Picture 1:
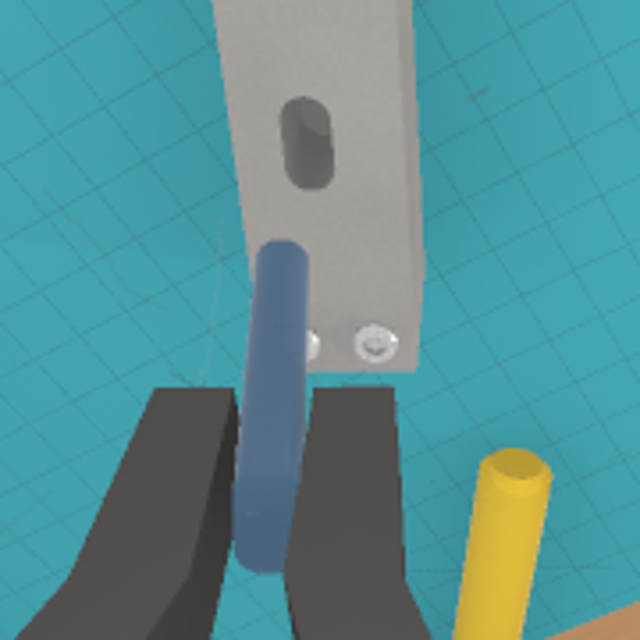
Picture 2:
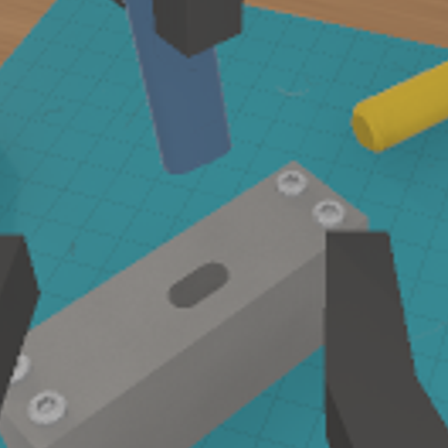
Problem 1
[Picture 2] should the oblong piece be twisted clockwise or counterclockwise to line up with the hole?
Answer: counterclockwise

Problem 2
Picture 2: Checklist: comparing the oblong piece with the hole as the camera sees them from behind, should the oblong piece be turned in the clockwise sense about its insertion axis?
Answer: No

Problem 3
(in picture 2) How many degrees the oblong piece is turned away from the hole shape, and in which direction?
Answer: 7° clockwise

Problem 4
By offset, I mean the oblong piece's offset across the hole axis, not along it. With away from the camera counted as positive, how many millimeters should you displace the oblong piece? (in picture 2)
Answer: -2.2 mm

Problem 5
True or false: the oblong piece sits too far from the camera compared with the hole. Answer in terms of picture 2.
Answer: True

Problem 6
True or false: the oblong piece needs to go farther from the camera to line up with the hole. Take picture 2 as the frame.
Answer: False

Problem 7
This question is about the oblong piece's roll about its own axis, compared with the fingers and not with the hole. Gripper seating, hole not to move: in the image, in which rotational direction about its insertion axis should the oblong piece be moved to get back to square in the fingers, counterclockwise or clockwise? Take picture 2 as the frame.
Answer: Counterclockwise

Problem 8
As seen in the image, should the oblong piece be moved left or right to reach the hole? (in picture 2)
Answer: Left

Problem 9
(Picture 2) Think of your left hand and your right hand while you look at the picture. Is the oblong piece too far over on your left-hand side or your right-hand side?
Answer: It's too far over on the right-hand side.

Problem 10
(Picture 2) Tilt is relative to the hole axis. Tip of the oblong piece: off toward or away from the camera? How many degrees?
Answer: Toward, 5°

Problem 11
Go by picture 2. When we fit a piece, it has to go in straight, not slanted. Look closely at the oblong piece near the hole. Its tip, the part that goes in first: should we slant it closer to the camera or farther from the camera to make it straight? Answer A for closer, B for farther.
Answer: B

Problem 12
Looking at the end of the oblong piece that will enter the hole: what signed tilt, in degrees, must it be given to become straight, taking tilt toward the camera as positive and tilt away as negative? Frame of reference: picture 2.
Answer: -5°
